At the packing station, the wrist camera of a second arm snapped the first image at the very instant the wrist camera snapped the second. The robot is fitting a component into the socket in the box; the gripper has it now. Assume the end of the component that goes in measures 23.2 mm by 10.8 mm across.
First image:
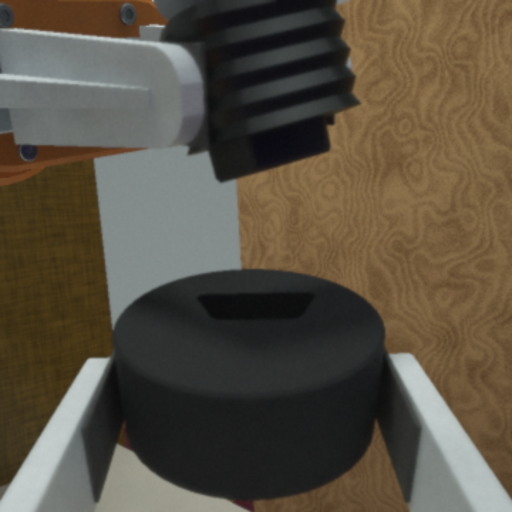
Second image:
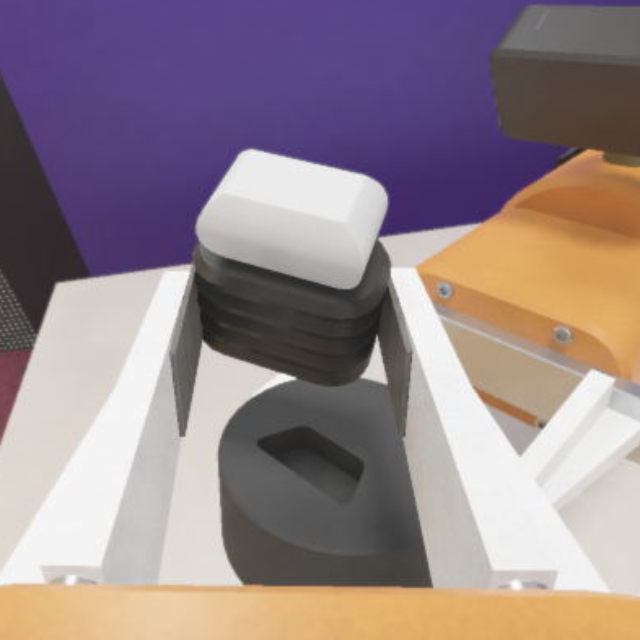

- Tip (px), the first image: (281, 165)
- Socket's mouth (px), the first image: (255, 305)
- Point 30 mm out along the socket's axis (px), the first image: (254, 152)
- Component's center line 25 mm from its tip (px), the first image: (247, 20)
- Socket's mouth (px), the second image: (315, 457)
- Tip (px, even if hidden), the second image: (285, 348)
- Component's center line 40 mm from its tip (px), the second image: (295, 186)
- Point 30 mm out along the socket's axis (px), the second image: (319, 336)
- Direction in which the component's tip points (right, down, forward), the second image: [0.00, 0.71, 0.71]
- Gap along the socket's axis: 27 mm
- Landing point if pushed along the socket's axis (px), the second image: (285, 455)
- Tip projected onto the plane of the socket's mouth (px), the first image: (279, 297)

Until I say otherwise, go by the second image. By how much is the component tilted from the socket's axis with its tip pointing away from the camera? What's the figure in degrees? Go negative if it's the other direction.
19

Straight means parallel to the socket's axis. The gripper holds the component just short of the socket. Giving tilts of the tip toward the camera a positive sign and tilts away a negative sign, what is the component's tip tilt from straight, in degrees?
-19°

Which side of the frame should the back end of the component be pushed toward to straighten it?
Left

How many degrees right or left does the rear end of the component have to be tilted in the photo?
2° left.

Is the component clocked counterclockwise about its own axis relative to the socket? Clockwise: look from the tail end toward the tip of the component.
Yes

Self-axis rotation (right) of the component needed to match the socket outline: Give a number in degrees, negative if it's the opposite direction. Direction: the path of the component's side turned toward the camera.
-24

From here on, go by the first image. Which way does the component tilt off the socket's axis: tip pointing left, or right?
Right

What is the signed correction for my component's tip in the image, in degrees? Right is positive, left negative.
-14°

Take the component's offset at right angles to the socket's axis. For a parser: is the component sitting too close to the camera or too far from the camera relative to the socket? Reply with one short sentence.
It is too far from the camera.
